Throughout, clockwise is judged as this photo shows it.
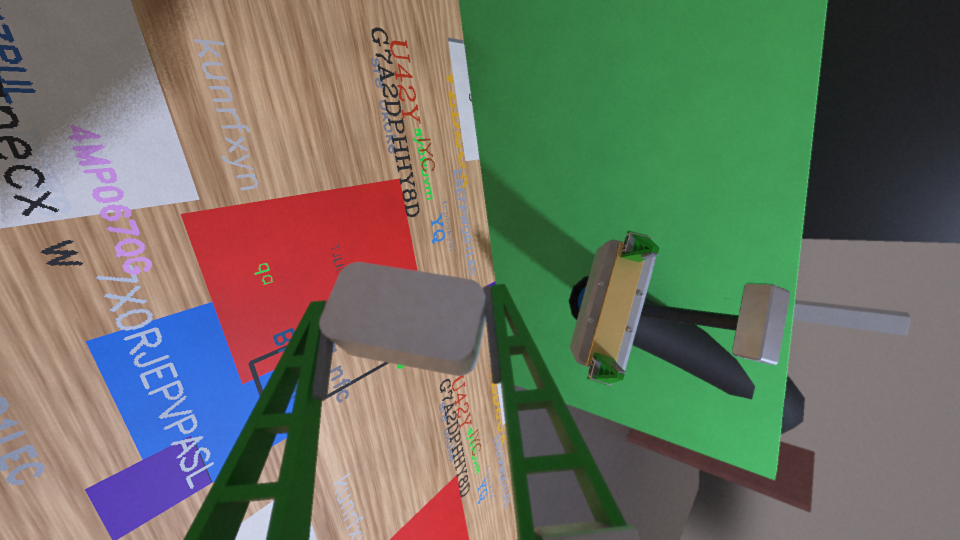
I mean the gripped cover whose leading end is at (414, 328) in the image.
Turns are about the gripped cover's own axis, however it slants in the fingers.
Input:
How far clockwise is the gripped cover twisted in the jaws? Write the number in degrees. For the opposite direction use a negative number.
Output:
16
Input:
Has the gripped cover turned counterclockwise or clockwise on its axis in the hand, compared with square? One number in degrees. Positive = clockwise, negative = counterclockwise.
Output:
16
